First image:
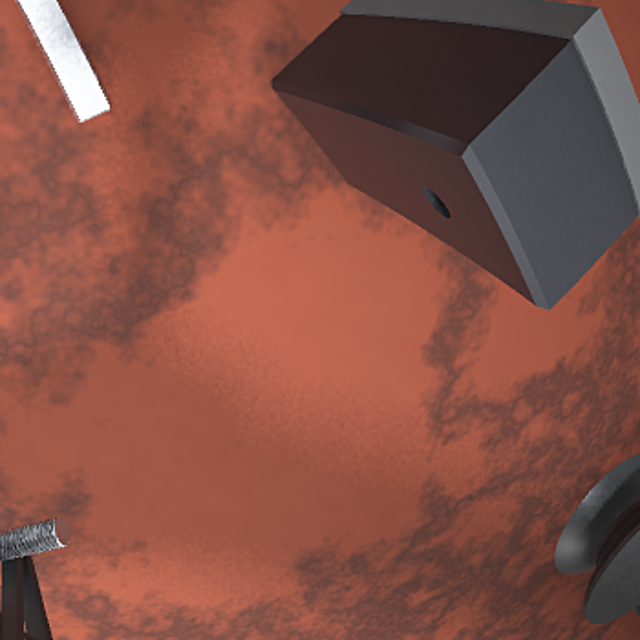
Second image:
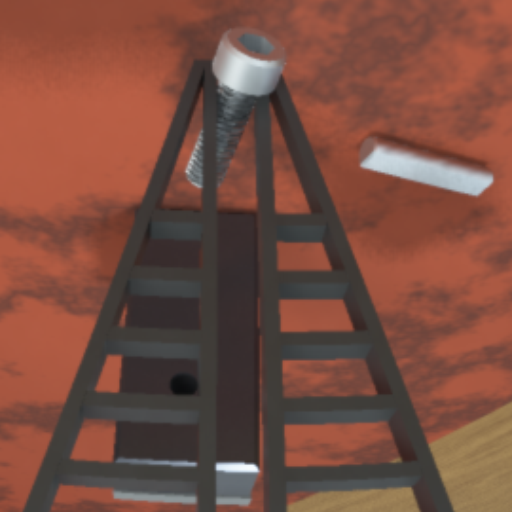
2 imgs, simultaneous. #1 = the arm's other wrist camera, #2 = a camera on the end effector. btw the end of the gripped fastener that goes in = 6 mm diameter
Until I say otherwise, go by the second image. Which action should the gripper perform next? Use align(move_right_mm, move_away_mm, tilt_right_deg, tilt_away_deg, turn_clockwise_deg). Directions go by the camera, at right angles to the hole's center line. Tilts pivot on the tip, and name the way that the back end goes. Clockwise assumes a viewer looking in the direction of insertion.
align(0.0, 0.7, -13, -17, 0)
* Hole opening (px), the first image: [436, 202]
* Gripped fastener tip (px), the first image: [62, 531]
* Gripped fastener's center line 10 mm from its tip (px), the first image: [19, 542]
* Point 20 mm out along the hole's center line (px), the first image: [353, 281]
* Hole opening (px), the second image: [183, 384]
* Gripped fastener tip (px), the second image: [203, 176]
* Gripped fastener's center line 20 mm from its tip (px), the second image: [246, 69]
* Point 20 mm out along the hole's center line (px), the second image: [186, 352]
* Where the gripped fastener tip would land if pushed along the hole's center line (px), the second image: [183, 387]
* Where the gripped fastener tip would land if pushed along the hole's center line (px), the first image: [438, 204]

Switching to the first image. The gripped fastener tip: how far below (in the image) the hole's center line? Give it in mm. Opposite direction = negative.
0.4

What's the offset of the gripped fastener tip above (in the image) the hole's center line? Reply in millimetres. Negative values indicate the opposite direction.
-0.4
